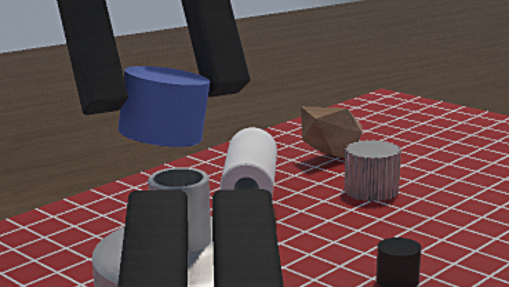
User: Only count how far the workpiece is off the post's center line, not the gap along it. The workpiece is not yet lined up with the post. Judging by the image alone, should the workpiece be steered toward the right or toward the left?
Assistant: Toward the right
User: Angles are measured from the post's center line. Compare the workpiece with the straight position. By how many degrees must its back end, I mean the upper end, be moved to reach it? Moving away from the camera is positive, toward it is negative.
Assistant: -4°
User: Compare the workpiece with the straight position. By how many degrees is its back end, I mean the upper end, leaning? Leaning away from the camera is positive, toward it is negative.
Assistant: +4°
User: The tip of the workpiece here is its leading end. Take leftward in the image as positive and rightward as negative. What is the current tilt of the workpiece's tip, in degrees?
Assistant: 10°
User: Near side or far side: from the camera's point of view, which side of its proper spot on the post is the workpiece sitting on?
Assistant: Near side
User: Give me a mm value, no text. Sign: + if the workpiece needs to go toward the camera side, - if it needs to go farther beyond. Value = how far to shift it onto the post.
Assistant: -20.0
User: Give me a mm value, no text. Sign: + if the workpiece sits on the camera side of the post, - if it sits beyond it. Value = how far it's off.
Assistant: 20.0
